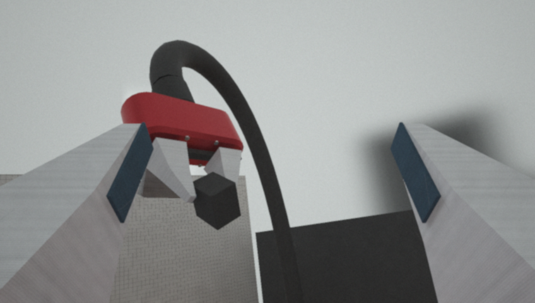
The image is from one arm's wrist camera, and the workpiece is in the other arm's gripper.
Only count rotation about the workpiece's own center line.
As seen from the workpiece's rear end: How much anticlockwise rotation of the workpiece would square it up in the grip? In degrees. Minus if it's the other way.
28
